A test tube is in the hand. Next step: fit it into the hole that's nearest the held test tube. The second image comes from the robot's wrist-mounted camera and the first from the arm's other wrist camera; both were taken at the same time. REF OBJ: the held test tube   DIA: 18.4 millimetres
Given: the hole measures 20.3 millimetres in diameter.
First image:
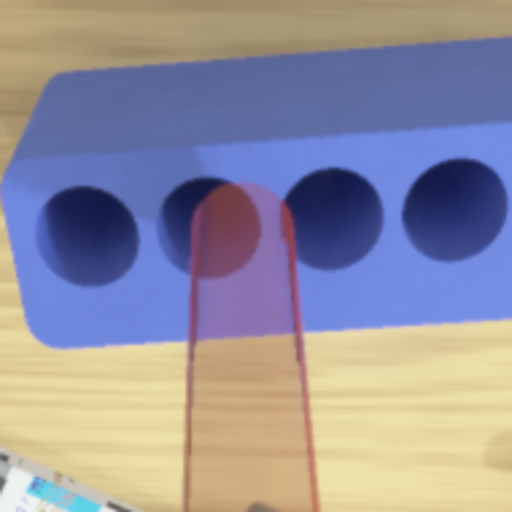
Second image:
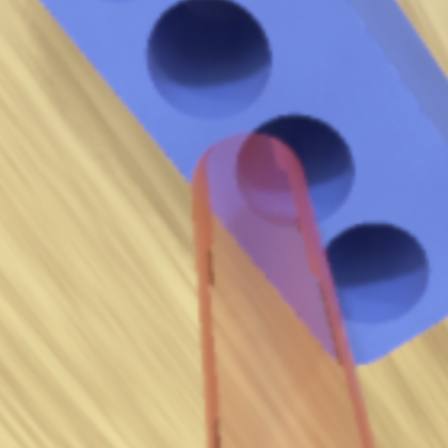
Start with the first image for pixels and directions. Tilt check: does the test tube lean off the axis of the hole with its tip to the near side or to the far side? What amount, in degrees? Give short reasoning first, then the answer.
Tip at (242, 228)
50 mm back along its center line: (247, 384)
If it were straight, that would be at (244, 355)
The difference has a component of 29.8 px to the far side
At about 6.05 px/mm, that's 29.8 / 6.05 = 4.9 mm
Its tail end leans asin(4.9 / 50) = 6° that way, so its tip points to the near side
=> 6° to the near side

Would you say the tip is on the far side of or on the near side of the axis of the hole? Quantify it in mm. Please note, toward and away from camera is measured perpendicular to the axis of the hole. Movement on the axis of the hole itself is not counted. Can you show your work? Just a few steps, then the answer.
The first image: tip at (242, 228), hole at (208, 229)
The second image: tip at (247, 187), hole at (295, 172)
Let g be the gap along the axis, d the offset away from the first image's camera, and s the offset to the right in the first image
s ≈ 6.3 mm
In the first image it looks -0.5 mm out along the axis: 0.36 g + 0.93 d - 0.04 s = -0.5
In the second image it looks 2.2 mm out along the axis: 0.38 g - 0.46 d - 0.8 s = 2.2
Solving: g = 12.8 mm, d = -5.2 mm
=> 5.2 mm to the near side
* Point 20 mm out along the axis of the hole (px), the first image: (206, 271)
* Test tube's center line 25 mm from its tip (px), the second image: (257, 246)
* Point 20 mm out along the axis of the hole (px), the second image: (295, 222)
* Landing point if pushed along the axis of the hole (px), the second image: (249, 156)
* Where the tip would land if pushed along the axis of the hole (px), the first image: (241, 203)
